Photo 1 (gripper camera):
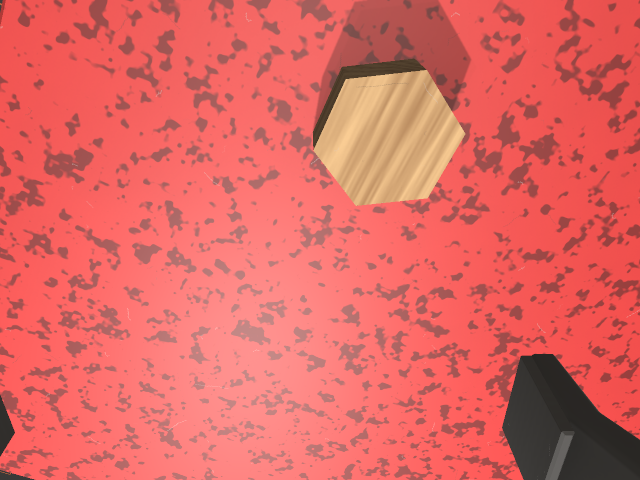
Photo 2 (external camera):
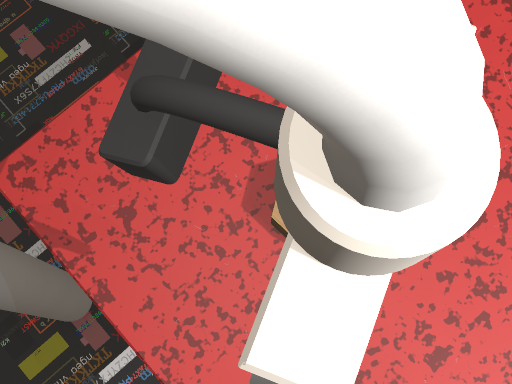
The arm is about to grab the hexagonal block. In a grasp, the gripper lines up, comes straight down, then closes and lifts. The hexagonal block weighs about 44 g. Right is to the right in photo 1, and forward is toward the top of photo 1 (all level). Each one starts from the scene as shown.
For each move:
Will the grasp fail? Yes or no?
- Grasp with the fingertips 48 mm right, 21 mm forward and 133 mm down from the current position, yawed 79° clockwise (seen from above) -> No
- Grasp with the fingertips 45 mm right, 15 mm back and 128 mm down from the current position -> Yes
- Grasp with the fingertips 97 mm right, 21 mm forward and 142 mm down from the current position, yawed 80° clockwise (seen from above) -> Yes
